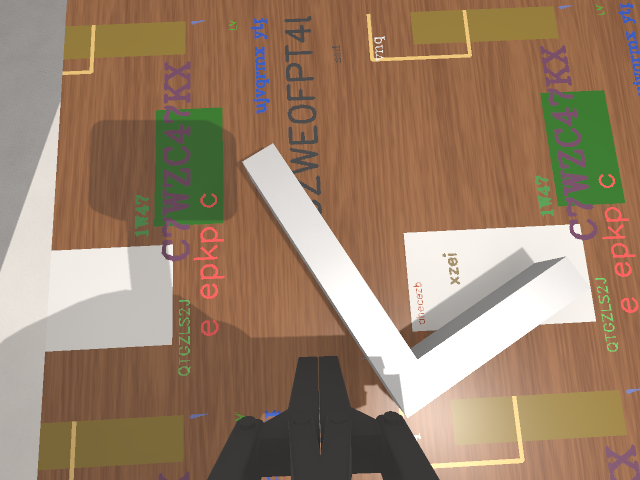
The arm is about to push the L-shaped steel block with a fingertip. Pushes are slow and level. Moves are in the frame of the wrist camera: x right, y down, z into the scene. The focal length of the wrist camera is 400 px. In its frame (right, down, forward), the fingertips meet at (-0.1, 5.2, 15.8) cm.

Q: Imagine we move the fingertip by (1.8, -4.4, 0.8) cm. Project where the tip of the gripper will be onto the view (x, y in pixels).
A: (361, 258)

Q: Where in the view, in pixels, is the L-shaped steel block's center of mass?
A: (394, 292)

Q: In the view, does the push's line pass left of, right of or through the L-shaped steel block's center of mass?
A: Left of it

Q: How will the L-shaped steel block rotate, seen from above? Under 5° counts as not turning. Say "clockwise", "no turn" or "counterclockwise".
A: clockwise
